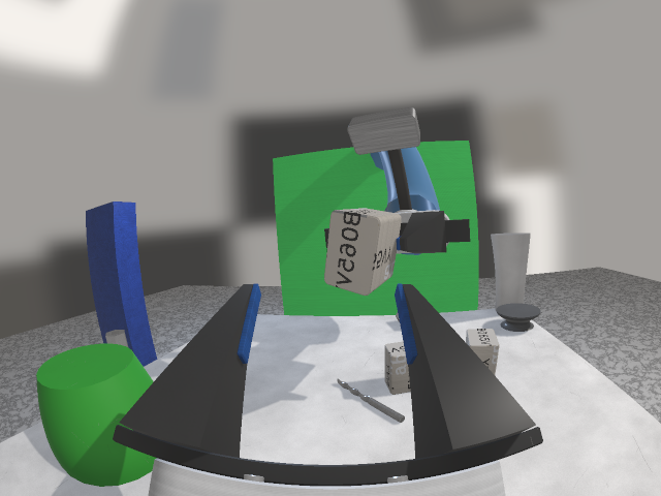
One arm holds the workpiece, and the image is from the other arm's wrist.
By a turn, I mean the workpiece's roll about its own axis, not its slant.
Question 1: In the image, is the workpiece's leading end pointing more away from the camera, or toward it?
Toward

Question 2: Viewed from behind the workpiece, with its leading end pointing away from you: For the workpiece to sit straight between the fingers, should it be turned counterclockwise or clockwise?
Clockwise
